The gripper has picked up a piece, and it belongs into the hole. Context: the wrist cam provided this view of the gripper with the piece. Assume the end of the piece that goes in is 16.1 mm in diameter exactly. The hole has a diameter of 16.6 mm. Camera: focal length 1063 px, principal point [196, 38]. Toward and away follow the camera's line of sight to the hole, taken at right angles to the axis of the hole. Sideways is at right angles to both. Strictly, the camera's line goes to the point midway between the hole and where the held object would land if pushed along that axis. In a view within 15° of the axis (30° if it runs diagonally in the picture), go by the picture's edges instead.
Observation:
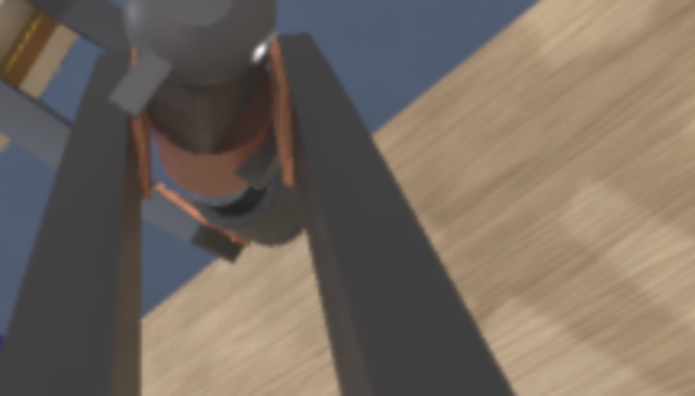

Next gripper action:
Tilt the piece's back end 12 deg down in the image and 15 deg farther from the camera, pivoting on its tip. Then push it straight in.
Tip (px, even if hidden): [216, 170]
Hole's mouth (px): [232, 179]
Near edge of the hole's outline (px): [262, 196]
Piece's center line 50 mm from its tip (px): [209, 96]
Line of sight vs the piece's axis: 15 deg
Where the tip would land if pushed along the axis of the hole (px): [233, 180]
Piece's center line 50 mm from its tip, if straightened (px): [117, 113]
